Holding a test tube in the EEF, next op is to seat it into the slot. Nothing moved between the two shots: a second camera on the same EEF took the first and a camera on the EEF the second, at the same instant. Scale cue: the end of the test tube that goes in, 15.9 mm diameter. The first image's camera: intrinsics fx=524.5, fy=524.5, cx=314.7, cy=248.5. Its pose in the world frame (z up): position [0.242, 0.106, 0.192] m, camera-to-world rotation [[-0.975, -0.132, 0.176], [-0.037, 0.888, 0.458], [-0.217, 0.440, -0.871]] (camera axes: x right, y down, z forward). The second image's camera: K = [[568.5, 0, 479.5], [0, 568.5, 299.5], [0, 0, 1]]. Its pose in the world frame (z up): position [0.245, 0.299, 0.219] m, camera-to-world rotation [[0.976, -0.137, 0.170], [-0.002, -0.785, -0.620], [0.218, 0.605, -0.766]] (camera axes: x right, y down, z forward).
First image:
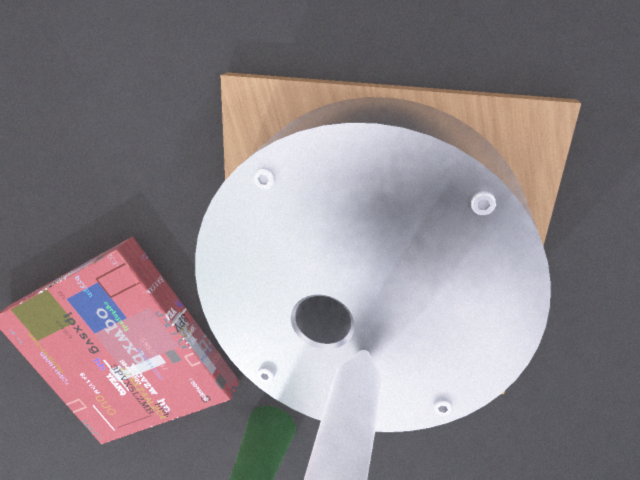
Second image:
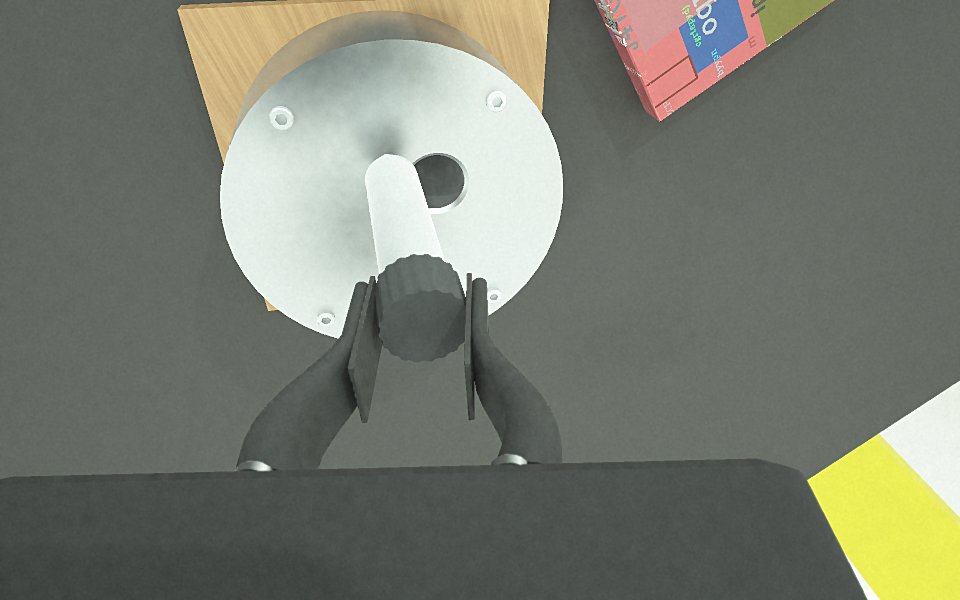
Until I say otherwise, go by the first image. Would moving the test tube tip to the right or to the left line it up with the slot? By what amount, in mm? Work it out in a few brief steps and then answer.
Tip at [364, 354], slot at [322, 322]
Gap along the axis ≈ 0.1 mm
Pushed straight in, it lands at [364, 354]
Its miss has a component of 49.4 px to the right
Scale that way ≈ 2.9 px/mm
Offset = 49.4 / 2.9 = 17.0 mm
Answer: left, 17.0 mm
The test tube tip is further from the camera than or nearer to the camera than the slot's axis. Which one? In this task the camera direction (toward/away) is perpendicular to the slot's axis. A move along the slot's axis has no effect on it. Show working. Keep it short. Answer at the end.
The first image: tip at [364, 354], slot at [322, 322]
The second image: tip at [387, 159], slot at [436, 184]
Let g be the gap along the axis, d the offset away from the first image's camera, and s the offset to the right in the first image
s ≈ 17.0 mm
In the first image it looks 5.2 mm out along the axis: 0.59 g + 0.8 d - 0.06 s = 5.2
In the second image it looks -12.4 mm out along the axis: 0.47 g - 0.81 d - 0.37 s = -12.4
Solving: g = 0.2 mm, d = 7.6 mm
Answer: further
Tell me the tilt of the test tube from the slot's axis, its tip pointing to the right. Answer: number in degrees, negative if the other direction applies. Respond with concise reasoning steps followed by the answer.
Tip at [364, 354]
50 mm back along its center line: [338, 470]
If it were straight, that would be at [338, 470]
The difference has a component of 1.0 px to the left
At about 3.82 px/mm, that's 1.0 / 3.82 = 0.3 mm
Its tail end leans asin(0.3 / 50) = 0° that way
Answer: 0
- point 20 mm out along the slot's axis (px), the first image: [308, 358]
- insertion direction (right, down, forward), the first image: [0.22, -0.44, 0.87]
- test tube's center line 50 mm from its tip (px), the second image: [406, 242]
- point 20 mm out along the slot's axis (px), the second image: [446, 213]
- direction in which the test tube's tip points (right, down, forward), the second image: [-0.22, -0.61, 0.76]
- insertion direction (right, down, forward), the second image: [-0.22, -0.60, 0.77]
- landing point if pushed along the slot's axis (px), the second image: [387, 159]
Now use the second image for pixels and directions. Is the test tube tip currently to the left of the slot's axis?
yes
